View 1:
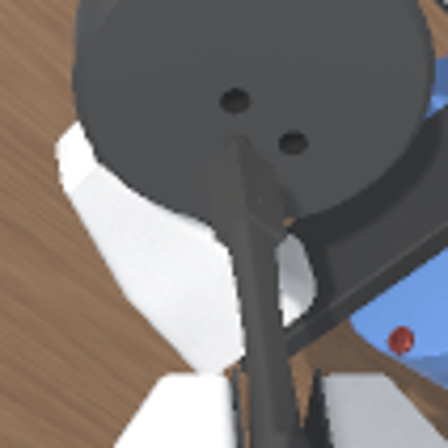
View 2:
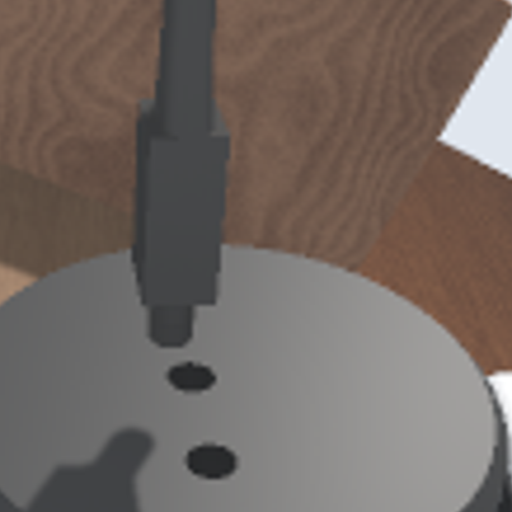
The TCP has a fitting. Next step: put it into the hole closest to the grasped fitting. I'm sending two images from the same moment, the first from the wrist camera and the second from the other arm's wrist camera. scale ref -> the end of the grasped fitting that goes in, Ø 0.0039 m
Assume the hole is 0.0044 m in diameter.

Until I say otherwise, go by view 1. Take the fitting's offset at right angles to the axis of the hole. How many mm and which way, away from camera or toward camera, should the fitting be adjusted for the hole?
3.1 mm toward the camera.

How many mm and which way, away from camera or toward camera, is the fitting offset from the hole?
3.1 mm away from the camera.

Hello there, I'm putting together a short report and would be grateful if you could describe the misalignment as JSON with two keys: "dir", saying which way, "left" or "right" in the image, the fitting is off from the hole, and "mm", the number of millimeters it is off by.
{"dir": "left", "mm": 0.7}

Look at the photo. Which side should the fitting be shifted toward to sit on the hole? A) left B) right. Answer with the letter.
B
